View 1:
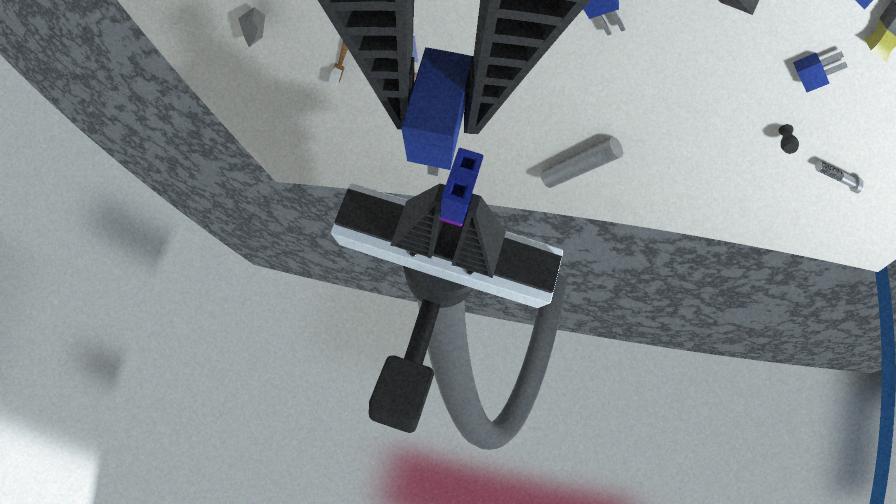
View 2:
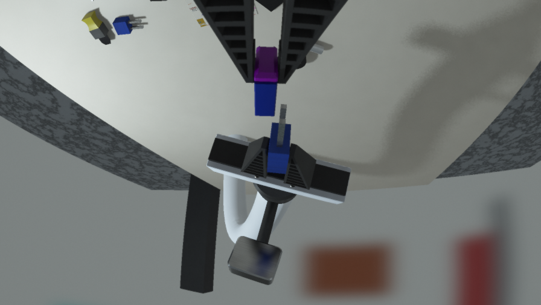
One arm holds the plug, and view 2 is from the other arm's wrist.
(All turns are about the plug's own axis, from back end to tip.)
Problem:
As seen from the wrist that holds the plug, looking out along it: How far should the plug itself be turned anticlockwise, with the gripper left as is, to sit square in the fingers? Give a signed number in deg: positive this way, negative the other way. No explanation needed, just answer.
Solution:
9.5

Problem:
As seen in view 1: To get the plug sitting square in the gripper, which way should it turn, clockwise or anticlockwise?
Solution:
anticlockwise

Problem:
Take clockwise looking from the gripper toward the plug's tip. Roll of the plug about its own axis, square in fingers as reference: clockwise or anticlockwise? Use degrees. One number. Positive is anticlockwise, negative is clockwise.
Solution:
-9.5
